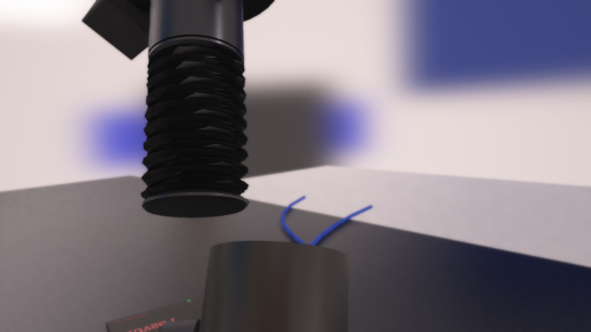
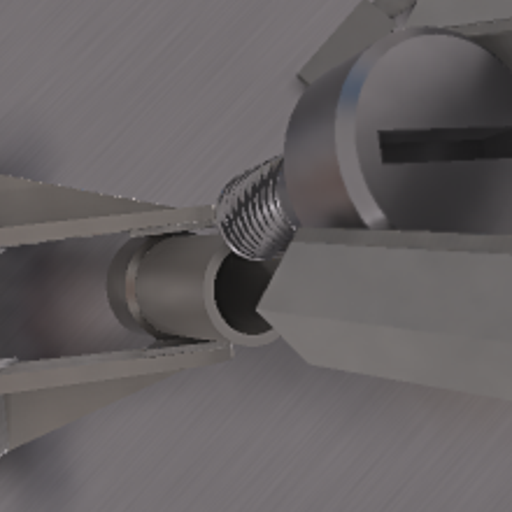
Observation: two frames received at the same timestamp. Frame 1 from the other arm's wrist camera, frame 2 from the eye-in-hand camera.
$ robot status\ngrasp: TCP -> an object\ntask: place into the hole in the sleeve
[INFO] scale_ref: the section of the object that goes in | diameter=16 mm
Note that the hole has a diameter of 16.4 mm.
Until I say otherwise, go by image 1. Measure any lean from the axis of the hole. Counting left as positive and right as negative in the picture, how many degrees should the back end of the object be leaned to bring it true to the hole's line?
-7°
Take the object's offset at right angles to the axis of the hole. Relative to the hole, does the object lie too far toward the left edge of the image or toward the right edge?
It lies too far toward the left edge.
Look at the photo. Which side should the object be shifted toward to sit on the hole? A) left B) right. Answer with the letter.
B
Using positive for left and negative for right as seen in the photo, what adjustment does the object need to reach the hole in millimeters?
-13 mm
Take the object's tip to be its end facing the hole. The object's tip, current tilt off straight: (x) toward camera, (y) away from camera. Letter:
y
